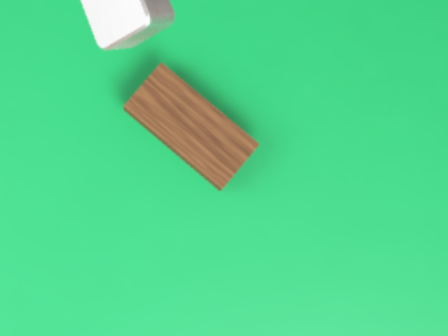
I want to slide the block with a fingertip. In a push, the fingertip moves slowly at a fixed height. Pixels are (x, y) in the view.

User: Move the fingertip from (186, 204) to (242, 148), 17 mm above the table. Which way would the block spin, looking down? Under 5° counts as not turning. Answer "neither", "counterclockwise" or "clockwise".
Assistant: counterclockwise
